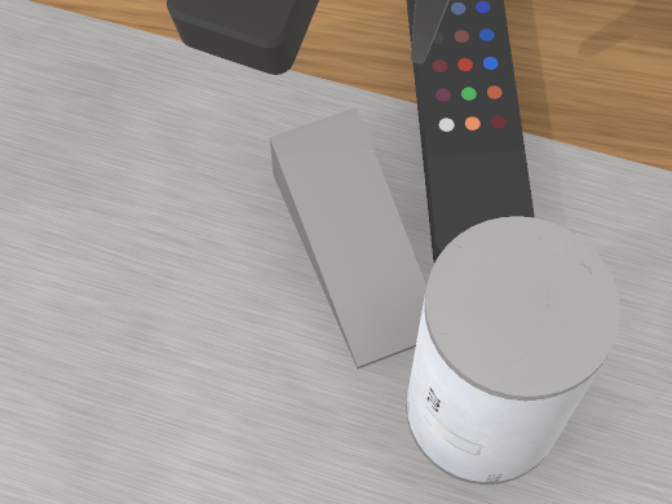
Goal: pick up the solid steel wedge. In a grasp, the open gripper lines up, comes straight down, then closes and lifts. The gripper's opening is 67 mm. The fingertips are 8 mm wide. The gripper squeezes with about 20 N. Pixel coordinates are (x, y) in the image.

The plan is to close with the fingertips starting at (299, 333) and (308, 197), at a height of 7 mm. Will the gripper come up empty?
Yes.
